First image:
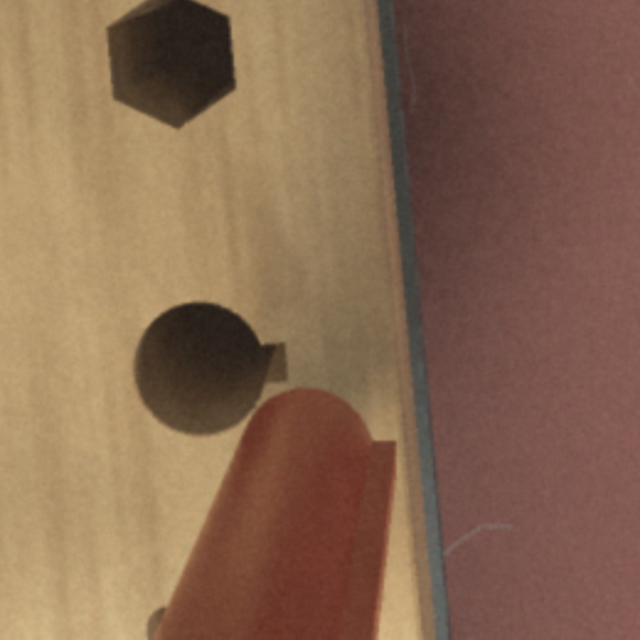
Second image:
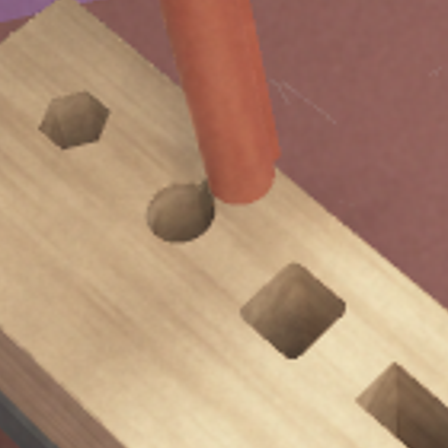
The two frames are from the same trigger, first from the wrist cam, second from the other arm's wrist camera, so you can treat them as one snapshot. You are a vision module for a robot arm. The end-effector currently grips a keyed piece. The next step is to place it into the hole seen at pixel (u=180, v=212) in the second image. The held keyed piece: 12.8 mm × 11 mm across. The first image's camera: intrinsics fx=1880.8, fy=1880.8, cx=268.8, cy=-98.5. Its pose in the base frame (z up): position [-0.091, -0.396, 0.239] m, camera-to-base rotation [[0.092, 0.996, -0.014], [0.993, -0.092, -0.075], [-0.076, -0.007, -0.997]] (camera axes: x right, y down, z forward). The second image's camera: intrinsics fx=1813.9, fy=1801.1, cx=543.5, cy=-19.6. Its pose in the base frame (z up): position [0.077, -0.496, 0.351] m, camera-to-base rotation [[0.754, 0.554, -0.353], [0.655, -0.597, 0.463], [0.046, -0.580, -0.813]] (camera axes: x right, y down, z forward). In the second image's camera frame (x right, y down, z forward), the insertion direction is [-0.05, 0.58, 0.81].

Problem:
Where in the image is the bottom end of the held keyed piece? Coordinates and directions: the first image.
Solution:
(306, 455)
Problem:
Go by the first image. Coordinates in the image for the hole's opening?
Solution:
(199, 368)
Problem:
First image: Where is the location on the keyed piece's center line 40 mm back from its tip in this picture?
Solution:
(254, 634)
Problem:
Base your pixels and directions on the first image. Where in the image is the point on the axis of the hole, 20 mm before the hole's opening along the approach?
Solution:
(169, 432)
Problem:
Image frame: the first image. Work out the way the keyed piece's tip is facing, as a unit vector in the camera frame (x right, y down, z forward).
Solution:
[0.10, 0.02, 0.99]
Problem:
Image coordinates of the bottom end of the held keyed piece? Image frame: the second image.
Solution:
(241, 176)
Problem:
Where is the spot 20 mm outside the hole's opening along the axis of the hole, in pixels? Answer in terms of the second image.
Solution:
(165, 152)
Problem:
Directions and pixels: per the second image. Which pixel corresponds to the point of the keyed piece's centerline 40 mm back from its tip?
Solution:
(209, 44)
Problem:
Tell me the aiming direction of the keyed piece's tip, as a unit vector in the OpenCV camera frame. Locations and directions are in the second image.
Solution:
[-0.02, 0.58, 0.82]
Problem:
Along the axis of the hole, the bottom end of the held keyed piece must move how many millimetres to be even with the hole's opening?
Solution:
7.5 mm
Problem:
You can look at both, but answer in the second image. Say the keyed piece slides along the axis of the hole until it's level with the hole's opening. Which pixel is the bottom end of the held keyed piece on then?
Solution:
(245, 197)
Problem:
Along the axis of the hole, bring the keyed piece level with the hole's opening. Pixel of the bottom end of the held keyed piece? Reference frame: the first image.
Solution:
(311, 430)
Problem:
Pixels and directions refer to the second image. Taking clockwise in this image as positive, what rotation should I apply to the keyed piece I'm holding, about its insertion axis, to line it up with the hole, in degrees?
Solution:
-5.6°
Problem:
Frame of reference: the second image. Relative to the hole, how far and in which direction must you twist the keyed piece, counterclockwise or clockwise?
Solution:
Twist it 5.6° counterclockwise.
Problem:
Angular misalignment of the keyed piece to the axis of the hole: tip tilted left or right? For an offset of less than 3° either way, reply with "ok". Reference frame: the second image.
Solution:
ok
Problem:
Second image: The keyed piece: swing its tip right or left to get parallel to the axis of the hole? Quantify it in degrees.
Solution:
left, 1.6°
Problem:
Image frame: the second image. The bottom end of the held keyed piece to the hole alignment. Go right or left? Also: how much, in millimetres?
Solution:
left, 10.9 mm
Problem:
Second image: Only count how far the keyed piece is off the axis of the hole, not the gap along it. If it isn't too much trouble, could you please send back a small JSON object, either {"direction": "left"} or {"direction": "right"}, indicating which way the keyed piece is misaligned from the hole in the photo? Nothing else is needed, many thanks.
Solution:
{"direction": "right"}
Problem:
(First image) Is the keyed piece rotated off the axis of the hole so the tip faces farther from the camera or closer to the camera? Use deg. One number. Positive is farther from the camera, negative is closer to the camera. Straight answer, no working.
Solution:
0.5
